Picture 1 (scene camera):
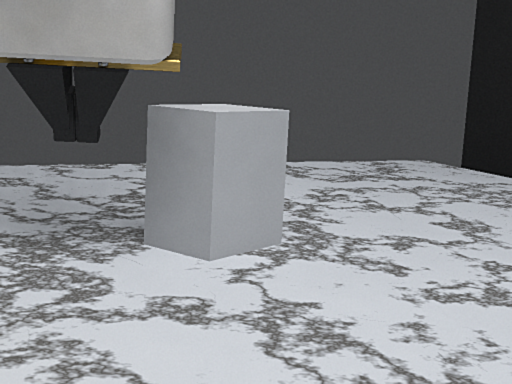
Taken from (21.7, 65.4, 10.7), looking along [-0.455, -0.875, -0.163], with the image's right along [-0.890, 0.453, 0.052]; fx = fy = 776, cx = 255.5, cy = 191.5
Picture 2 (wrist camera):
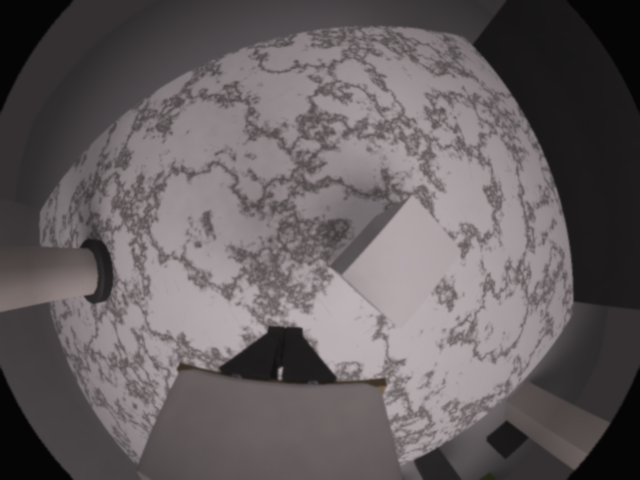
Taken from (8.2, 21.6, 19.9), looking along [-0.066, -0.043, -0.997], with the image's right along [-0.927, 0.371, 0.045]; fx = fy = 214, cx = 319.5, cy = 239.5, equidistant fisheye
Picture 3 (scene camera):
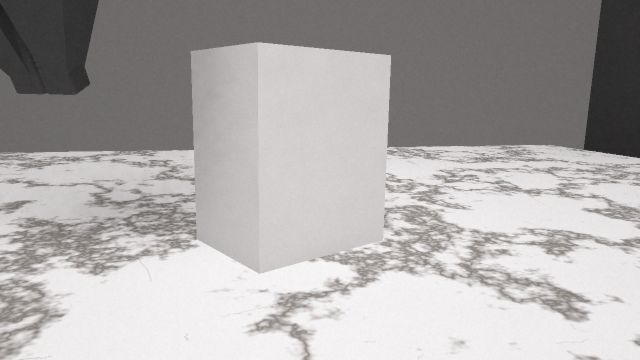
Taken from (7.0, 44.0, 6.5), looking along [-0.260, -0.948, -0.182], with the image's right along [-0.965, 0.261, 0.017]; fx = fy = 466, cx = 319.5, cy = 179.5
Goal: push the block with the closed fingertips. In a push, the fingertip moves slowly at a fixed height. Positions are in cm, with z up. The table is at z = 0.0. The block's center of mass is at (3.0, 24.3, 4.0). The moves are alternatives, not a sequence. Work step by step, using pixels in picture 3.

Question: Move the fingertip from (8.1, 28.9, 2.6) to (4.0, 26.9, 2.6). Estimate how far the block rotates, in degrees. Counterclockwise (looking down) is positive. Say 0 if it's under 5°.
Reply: Center of mass: (291, 149)
Path: (160, 214) to (278, 196)
Looking along the push, its line passes 1.9 cm right of the center of mass.
Pushing on the right turns it counterclockwise.
Answer: 20

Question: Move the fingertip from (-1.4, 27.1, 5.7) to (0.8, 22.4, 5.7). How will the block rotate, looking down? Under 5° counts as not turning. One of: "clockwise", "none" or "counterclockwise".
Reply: Center of mass: (291, 149)
Path: (413, 114) to (327, 109)
Looking along the push, its line passes 2.7 cm right of the center of mass.
Pushing on the right turns it counterclockwise.
Answer: counterclockwise
